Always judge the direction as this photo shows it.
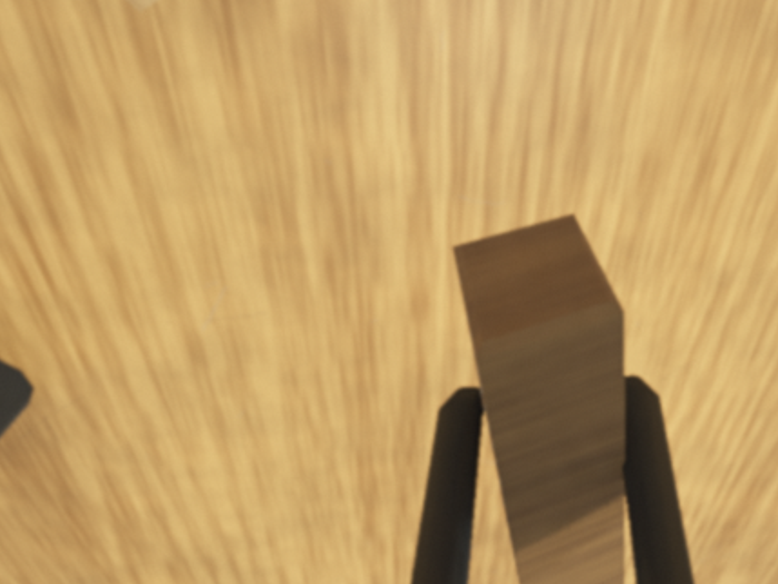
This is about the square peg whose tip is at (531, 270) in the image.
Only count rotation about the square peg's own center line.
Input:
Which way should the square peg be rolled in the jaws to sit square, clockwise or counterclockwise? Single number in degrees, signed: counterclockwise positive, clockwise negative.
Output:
-17

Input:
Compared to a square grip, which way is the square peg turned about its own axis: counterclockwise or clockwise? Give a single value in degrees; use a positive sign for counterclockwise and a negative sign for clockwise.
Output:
17
